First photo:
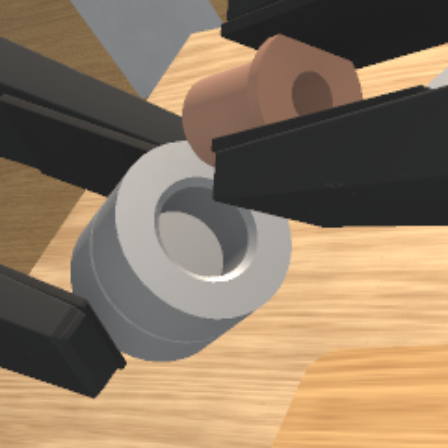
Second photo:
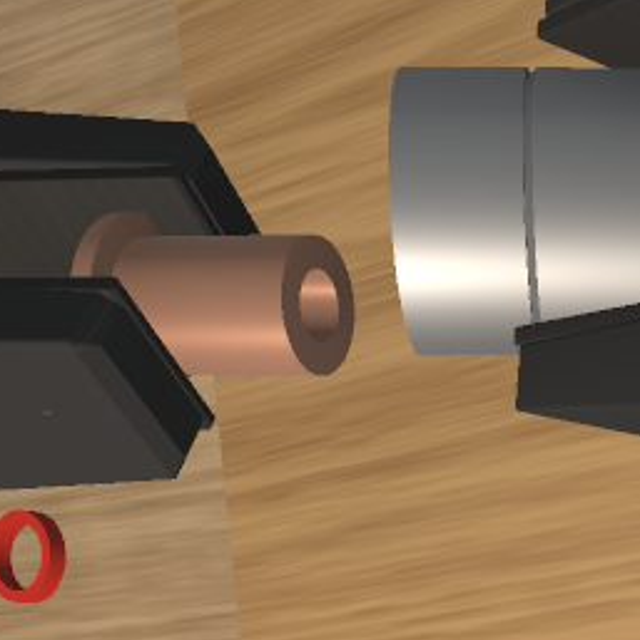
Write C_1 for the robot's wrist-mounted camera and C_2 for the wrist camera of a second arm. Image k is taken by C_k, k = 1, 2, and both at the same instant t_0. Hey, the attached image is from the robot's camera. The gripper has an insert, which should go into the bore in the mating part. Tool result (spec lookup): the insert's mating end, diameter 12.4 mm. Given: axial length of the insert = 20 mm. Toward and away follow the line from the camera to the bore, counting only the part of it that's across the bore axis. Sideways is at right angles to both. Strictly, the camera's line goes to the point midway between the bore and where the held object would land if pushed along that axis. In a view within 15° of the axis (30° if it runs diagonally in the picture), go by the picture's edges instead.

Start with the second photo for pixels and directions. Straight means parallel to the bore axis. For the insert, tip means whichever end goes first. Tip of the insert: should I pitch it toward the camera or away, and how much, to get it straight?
Away, 18.9°
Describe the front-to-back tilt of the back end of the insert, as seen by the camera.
Leaning away from the camera
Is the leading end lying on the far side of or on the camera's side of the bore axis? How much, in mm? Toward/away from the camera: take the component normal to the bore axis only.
camera's side, 9.4 mm
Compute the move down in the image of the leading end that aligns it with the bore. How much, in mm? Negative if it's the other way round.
-8.1
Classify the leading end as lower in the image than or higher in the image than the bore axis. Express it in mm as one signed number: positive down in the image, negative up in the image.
8.1
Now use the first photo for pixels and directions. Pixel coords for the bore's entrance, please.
(207, 229)
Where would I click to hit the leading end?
(221, 123)
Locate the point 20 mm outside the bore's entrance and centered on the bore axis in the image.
(266, 171)
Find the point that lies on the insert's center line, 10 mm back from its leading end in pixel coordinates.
(265, 111)
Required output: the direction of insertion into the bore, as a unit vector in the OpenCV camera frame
[-0.48, 0.19, 0.86]
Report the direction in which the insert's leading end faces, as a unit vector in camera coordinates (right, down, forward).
[-0.66, -0.06, 0.74]
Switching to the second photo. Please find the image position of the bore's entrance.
(412, 215)
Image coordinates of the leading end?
(319, 306)
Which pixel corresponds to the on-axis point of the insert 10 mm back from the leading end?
(222, 305)
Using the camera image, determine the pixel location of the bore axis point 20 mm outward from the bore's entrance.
(197, 215)
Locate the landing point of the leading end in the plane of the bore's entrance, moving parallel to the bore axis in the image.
(402, 305)
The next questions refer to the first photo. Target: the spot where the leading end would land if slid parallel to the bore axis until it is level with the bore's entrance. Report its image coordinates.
(201, 146)
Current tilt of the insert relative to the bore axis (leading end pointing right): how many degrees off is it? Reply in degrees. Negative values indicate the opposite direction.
-18.8
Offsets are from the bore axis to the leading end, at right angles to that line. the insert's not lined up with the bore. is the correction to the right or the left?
to the right
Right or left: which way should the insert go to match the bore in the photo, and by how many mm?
Right, 8.2 mm
